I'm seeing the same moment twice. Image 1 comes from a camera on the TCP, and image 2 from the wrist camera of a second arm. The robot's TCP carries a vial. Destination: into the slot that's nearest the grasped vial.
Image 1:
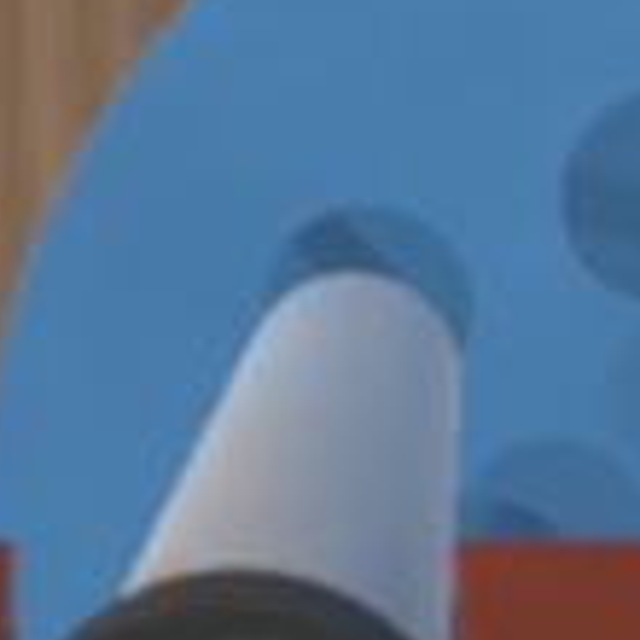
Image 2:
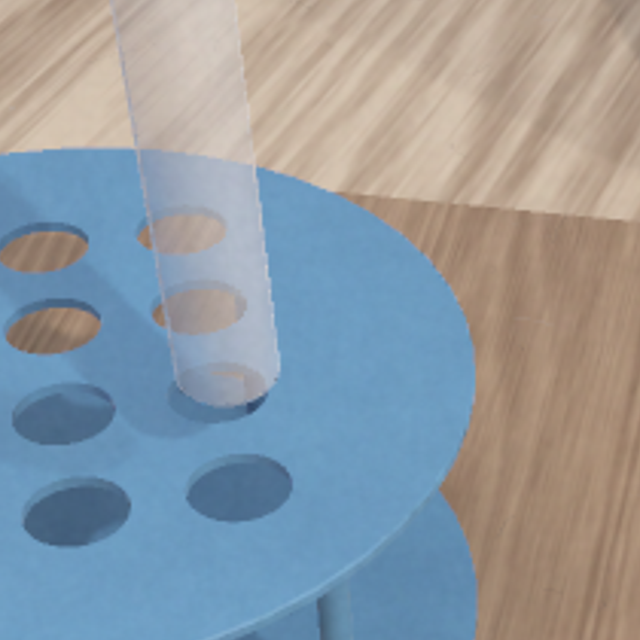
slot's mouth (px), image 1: (367, 310)
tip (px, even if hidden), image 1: (354, 377)
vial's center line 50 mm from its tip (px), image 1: (317, 514)
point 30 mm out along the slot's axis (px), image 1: (347, 391)
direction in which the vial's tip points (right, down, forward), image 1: [0.08, -0.16, 0.98]
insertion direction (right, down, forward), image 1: [0.08, -0.21, 0.97]
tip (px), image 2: (228, 376)
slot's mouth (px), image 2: (238, 487)
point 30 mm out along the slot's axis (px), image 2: (218, 318)
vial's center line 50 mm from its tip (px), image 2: (181, 58)
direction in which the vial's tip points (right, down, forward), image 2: [0.02, 0.67, 0.74]
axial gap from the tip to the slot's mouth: 19.3 mm
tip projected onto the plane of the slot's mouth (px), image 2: (241, 481)
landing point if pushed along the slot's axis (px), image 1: (366, 326)
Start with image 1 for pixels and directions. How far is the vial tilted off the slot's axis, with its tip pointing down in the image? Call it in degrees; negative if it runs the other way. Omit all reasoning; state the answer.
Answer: 3
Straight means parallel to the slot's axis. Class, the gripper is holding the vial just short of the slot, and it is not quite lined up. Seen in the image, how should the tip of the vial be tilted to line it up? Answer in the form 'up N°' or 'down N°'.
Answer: up 3°
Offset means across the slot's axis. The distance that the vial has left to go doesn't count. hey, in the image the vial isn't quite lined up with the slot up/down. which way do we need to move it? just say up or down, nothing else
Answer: up
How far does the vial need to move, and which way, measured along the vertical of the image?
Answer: 1.2 mm toward the top
